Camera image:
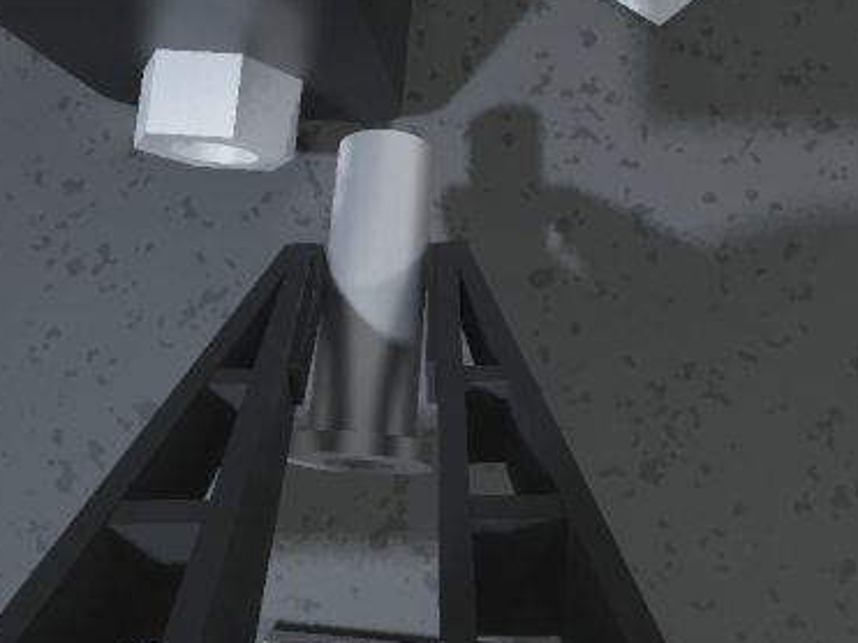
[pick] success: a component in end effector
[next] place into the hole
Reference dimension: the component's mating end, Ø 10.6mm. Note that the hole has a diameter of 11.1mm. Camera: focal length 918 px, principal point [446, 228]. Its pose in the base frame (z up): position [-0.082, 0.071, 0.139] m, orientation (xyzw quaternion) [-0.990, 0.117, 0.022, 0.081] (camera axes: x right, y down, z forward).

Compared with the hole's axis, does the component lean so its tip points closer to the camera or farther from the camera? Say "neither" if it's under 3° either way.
farther

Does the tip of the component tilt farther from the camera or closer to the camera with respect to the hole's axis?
farther

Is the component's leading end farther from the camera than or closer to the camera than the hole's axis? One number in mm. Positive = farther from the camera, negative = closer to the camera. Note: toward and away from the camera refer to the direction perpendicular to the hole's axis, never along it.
-17.8

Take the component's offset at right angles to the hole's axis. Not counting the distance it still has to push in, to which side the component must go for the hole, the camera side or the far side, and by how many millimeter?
To the far side, 17.8 mm.

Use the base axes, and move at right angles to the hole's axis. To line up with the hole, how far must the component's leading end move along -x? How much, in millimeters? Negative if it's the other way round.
22.6

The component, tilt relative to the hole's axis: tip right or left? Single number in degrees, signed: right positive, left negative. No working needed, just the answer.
1

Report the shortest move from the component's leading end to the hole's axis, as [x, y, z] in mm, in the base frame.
[-22.6, 7.2, -12.3]

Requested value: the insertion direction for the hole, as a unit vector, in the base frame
[0.30, 0.95, 0.00]

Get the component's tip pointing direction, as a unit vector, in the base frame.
[0.27, 0.94, -0.23]
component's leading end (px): [387, 152]
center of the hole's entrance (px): [213, 153]
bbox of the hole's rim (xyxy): [167, 141, 257, 163]
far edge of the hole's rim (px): [216, 162]
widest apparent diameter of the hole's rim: 91 px
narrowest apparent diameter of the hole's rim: 18 px
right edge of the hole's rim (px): [258, 158]
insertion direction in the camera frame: [0.08, -0.99, 0.15]
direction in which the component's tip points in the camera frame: [0.06, -0.93, 0.37]
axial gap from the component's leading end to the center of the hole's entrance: 1.4 mm
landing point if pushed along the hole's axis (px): [388, 140]
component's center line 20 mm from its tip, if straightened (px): [371, 334]
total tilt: 13°
